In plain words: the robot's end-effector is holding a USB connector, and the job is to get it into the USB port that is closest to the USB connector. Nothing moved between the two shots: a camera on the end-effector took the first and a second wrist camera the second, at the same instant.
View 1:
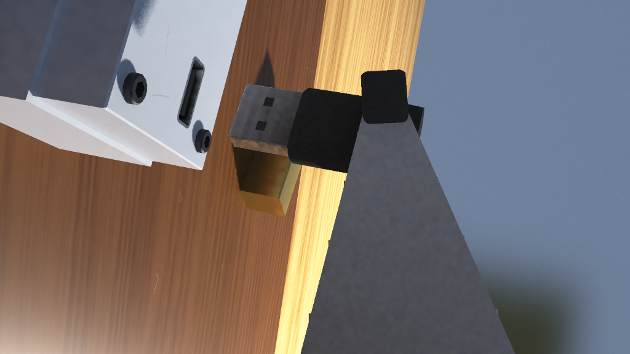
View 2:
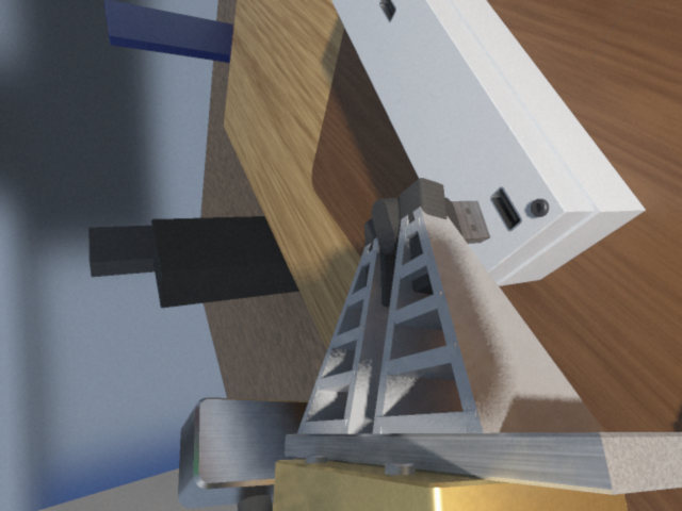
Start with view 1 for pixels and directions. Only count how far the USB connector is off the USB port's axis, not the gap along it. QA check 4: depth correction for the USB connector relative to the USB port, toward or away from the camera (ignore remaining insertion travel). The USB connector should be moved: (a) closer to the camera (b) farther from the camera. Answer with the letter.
b
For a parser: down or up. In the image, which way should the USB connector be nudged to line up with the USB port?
up
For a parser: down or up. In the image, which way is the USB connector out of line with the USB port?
down
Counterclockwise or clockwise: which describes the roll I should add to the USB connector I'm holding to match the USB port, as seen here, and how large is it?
Counterclockwise, 11°.
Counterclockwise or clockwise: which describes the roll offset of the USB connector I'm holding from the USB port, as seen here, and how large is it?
Clockwise, 11°.
